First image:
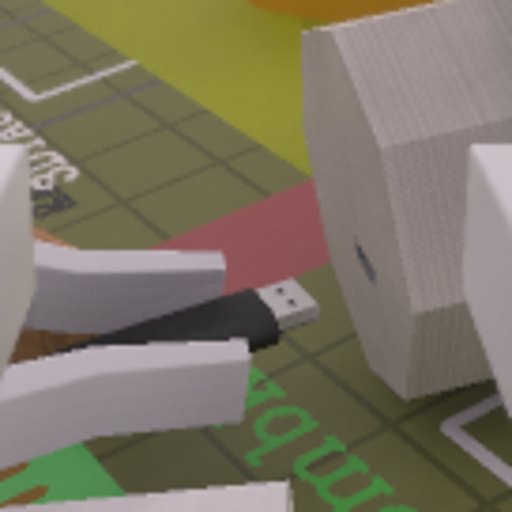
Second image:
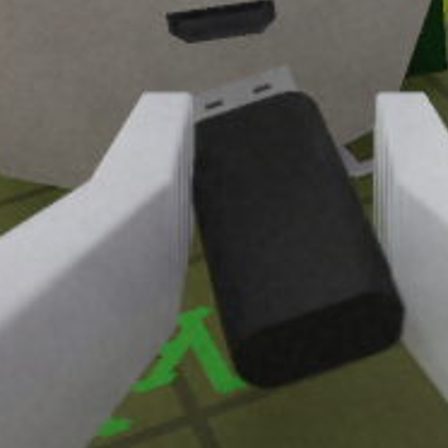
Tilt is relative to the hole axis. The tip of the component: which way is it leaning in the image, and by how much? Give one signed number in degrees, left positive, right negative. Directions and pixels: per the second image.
8°

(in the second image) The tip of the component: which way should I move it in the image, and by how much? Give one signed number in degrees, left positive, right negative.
-8°

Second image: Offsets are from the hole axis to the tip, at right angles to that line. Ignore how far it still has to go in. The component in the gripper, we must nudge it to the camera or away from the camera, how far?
To the camera, 4.2 mm.

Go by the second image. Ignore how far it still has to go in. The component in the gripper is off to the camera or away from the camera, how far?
Away from the camera, 4.2 mm.

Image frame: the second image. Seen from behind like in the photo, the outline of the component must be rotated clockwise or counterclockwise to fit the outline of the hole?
clockwise

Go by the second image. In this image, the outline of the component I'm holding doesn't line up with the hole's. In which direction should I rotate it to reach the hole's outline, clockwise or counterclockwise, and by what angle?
Clockwise, 8°.

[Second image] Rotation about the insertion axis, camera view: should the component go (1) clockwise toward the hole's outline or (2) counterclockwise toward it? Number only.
1

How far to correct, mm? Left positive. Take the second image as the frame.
1.7 mm

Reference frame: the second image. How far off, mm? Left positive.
-1.7 mm

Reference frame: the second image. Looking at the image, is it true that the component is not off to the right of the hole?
No
